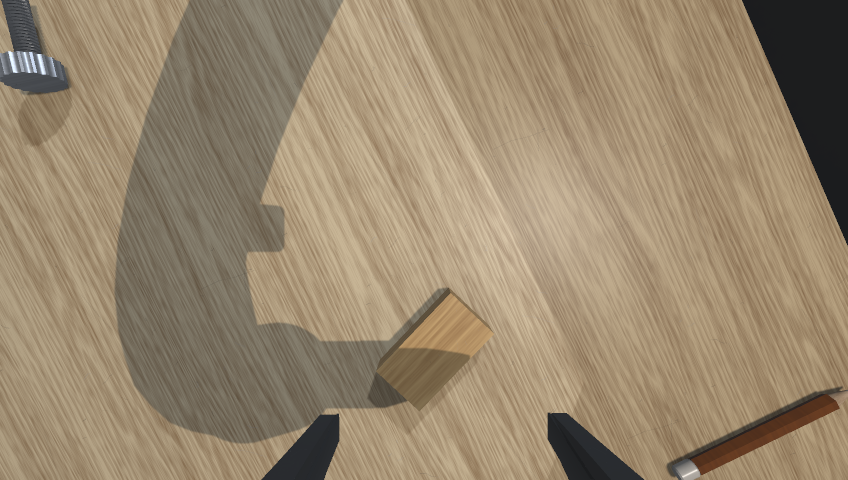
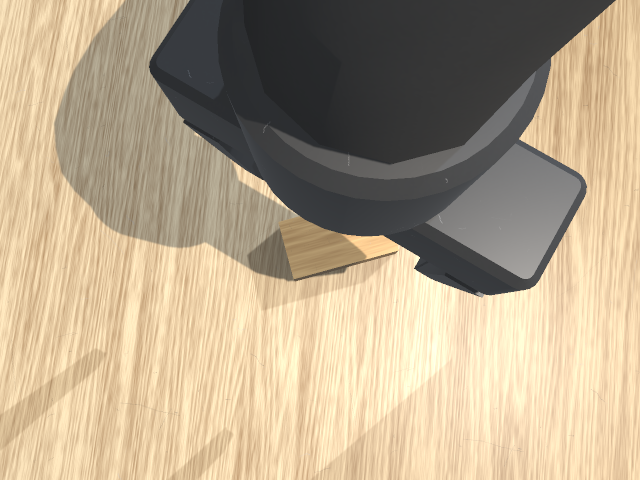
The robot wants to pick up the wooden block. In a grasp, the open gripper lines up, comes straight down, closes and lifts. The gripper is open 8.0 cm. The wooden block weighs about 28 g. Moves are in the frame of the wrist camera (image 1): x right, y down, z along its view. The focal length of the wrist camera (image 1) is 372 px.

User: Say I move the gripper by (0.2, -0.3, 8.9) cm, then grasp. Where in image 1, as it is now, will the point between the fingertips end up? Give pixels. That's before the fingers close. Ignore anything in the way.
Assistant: (438, 349)

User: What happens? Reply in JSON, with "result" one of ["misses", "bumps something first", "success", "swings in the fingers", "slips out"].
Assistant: {"result": "success"}

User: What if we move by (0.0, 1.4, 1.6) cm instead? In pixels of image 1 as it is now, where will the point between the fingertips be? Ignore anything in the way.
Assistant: (441, 439)

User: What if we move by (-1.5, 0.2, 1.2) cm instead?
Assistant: (406, 416)
